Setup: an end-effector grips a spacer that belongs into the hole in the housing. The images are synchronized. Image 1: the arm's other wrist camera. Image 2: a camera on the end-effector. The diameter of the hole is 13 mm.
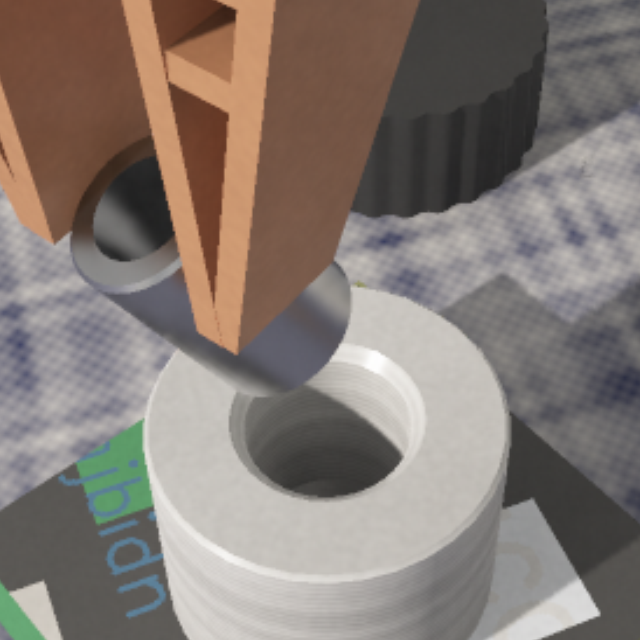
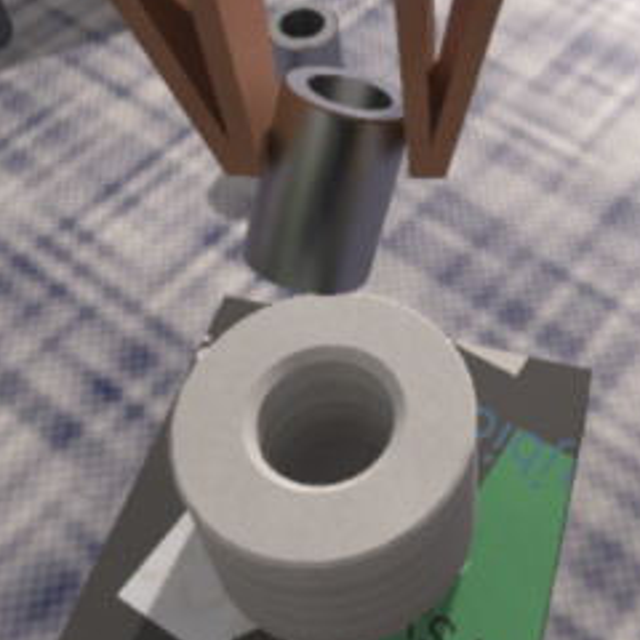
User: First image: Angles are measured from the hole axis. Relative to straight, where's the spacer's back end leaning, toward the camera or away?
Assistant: It's leaning toward the camera.
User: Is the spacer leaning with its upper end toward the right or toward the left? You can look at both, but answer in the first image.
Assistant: Its upper end is leaning toward the left.
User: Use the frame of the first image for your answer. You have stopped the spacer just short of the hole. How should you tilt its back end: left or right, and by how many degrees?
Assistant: Right, 29°
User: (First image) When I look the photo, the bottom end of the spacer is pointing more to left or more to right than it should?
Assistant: right
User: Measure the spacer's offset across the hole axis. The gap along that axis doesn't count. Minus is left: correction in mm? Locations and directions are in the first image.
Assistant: 3.1 mm
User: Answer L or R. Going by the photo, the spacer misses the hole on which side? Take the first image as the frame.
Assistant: L
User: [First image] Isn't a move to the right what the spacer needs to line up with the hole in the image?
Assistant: Yes
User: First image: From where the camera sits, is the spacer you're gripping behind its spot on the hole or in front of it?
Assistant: In front
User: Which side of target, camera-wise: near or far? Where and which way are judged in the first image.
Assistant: Near.
